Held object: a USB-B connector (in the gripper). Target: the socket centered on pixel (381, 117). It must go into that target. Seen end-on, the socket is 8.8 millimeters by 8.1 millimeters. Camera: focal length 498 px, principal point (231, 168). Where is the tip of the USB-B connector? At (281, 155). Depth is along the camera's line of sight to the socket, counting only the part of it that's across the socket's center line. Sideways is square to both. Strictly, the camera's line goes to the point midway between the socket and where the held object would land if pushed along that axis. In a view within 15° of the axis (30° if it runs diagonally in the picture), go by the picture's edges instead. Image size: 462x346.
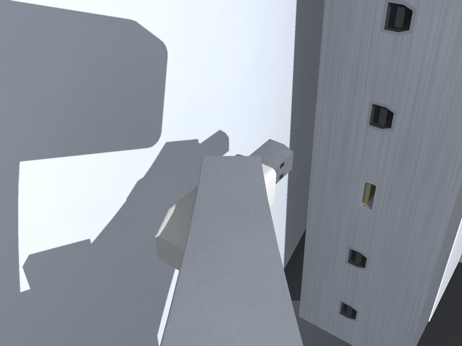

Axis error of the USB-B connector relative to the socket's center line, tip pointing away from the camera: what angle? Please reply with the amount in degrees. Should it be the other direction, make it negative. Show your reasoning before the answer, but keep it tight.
If it were straight, the USB-B connector would be seen about 44° from end-on
It's seen about 44° from end-on
Its rear end leans 44 - 44 = 0°
Answer: 0
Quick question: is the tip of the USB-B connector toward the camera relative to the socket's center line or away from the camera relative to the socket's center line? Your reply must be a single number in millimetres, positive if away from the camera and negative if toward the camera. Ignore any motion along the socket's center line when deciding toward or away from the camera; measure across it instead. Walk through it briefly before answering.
Tip at (281, 155), socket at (381, 117)
Gap along the axis ≈ 60.7 mm
Pushed straight in, it lands at (374, 72)
Its miss has a component of 27.0 px toward the camera
Scale that way ≈ 2.53 px/mm
Offset = 27.0 / 2.53 = 10.7 mm
Answer: -10.7
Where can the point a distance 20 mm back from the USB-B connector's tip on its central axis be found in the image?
(237, 194)
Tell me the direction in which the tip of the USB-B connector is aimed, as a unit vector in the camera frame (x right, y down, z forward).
[0.59, -0.48, 0.65]
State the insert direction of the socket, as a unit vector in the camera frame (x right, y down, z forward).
[0.59, -0.48, 0.65]
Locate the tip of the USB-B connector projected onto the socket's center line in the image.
(295, 208)
